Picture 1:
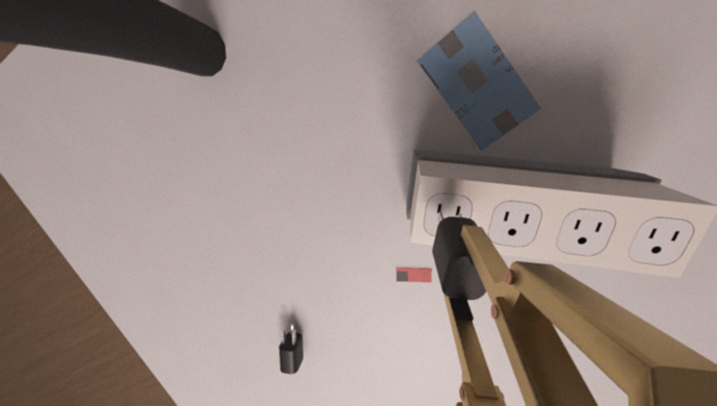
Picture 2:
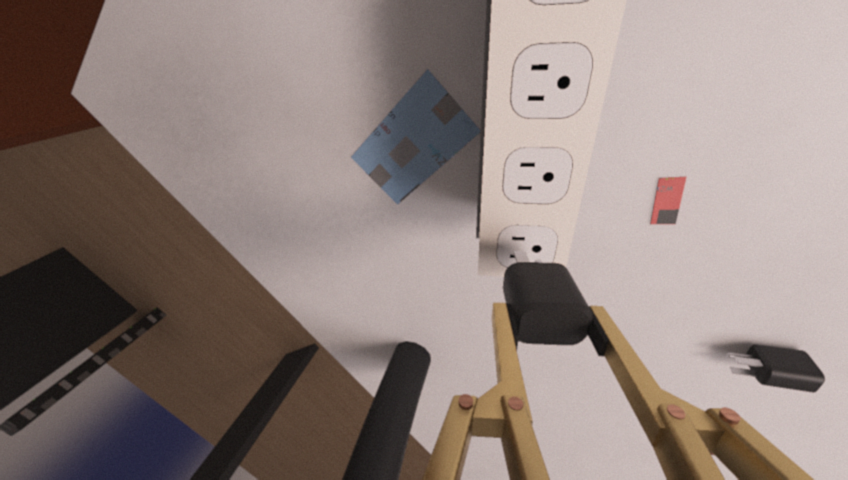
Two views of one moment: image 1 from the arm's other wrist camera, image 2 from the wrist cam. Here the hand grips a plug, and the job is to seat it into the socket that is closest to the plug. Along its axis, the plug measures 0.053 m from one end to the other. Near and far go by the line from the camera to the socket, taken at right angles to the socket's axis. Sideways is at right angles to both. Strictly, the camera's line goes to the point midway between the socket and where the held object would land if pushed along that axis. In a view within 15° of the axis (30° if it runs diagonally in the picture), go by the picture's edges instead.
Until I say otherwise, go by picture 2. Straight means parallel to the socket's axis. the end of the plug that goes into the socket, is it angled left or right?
left
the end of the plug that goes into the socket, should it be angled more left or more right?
right
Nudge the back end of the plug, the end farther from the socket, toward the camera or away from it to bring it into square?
Away from it
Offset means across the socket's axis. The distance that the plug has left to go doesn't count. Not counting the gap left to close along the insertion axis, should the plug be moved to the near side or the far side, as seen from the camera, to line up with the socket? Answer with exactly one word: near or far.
near
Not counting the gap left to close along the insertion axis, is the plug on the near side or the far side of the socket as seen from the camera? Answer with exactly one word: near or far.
far
